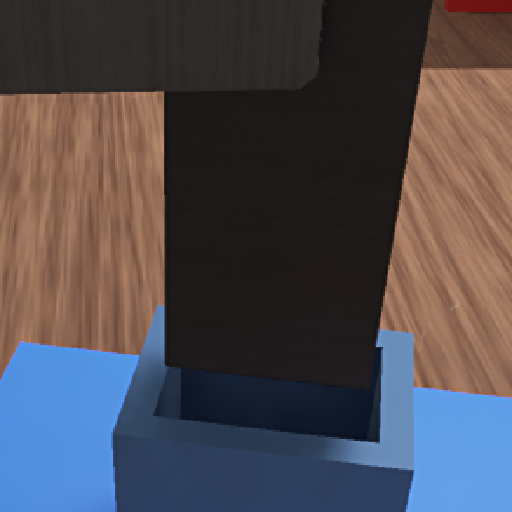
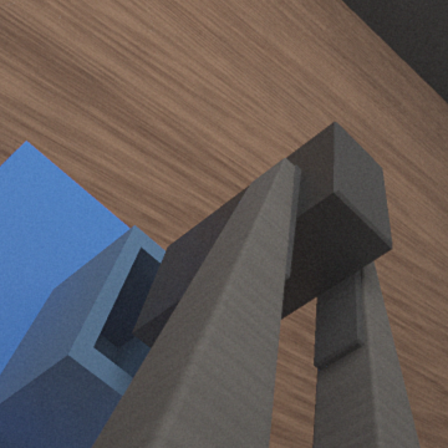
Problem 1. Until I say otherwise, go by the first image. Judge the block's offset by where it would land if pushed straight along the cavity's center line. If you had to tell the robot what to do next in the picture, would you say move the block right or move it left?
I'd say move it right.
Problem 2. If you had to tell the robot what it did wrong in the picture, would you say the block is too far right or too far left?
I'd say it's too far left.
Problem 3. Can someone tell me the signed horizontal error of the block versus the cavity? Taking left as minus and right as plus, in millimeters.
-1 mm
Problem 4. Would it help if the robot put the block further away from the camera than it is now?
Yes
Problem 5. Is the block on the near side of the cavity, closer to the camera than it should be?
Yes
